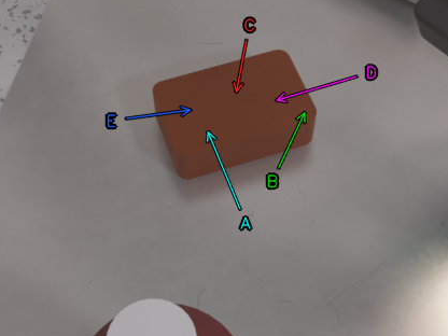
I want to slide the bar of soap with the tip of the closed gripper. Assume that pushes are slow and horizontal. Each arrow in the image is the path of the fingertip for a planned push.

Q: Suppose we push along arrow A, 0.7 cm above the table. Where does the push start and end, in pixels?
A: From (240, 209) to (208, 132)

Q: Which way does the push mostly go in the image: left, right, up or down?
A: up

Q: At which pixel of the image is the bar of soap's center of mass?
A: (233, 113)

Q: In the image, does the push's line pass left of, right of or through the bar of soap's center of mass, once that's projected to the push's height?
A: Left of it

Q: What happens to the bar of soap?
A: It slides, and turns clockwise by about 25° (seen from above).
